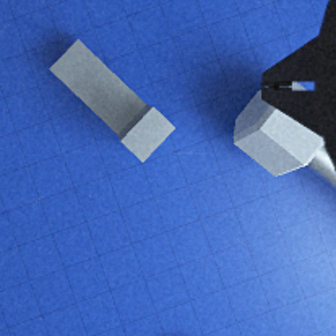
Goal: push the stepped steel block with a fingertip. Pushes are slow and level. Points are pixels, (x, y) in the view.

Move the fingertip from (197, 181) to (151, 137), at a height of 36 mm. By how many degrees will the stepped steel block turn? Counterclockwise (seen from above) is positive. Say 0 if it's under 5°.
0
